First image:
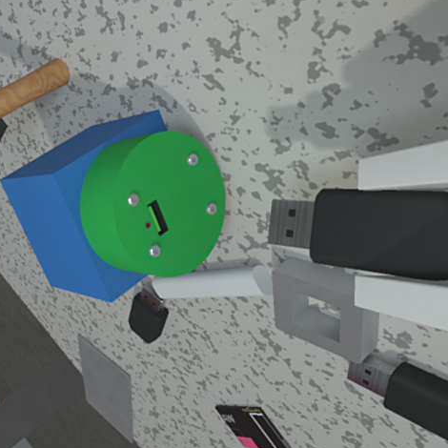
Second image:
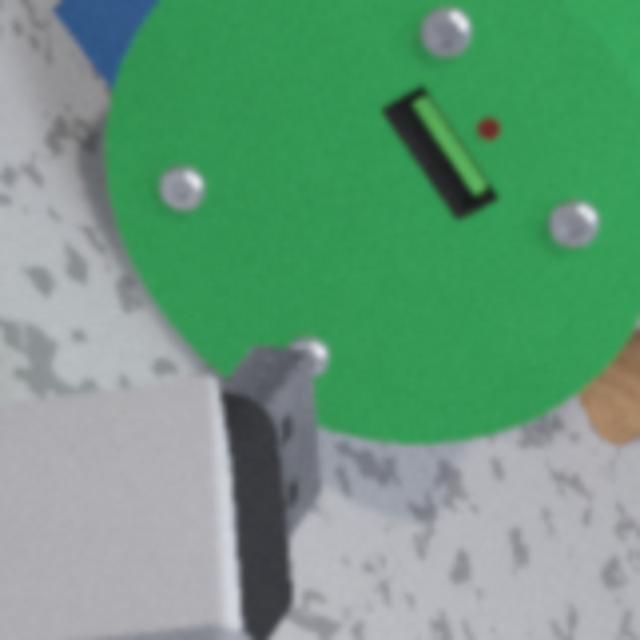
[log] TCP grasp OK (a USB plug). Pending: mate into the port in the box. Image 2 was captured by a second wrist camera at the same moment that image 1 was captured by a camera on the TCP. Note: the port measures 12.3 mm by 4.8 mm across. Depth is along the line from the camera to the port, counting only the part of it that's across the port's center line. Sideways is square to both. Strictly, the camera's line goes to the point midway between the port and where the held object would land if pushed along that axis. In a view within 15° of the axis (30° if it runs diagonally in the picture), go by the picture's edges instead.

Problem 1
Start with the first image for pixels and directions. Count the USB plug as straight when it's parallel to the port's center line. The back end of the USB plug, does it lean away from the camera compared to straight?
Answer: Yes
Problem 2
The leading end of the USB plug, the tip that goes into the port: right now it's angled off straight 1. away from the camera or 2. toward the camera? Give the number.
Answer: 2
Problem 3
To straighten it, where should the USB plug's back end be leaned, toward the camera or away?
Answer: It should be leaned toward the camera.
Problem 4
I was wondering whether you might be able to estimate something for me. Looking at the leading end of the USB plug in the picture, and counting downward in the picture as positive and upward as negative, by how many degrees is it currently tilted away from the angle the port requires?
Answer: -3°
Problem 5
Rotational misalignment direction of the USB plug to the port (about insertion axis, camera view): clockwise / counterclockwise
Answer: clockwise
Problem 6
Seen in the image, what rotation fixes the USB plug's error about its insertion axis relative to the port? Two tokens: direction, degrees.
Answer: anticlockwise 31
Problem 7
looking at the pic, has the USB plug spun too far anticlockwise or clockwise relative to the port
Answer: clockwise
